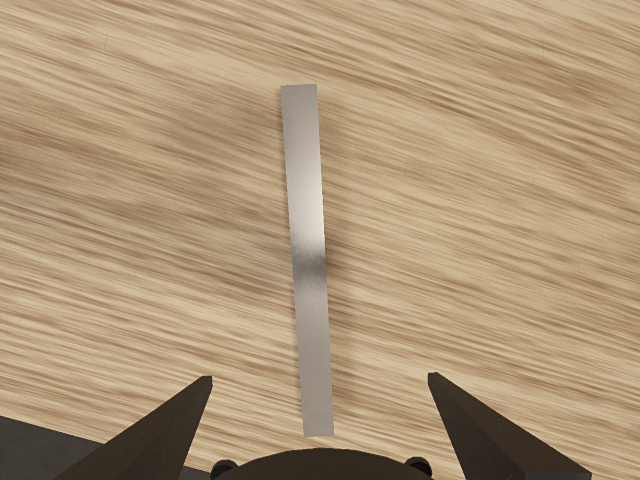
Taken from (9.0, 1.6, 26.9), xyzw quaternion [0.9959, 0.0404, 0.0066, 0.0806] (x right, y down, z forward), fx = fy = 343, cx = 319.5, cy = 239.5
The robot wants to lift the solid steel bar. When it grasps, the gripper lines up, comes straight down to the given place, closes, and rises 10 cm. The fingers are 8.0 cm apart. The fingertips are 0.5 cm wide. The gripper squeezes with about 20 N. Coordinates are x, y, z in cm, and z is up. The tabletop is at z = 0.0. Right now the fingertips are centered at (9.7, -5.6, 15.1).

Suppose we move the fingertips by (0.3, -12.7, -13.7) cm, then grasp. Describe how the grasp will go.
It swings in the fingers, since they grip too far from its center of mass.

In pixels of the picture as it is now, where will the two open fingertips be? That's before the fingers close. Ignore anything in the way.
(261, 427) and (358, 426)

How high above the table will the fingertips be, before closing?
1.4 cm

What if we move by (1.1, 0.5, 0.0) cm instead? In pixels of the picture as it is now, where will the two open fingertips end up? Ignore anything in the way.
(241, 369) and (457, 366)

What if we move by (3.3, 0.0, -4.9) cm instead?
(305, 331) and (460, 329)
